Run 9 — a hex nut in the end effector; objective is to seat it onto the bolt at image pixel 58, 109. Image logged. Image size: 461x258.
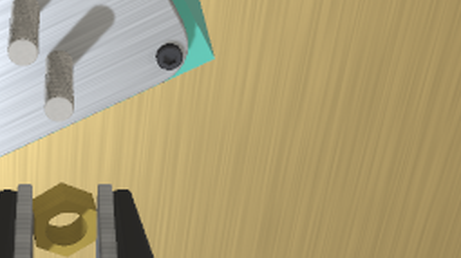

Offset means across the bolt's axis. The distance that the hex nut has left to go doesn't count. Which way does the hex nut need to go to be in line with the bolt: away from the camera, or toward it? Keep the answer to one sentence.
It needs to go away from the camera.
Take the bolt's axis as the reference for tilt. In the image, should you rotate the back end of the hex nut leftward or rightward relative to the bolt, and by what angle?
Leftward, 8°
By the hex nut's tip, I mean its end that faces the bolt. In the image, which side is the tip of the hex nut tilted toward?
Left
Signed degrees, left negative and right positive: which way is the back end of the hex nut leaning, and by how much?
+8°
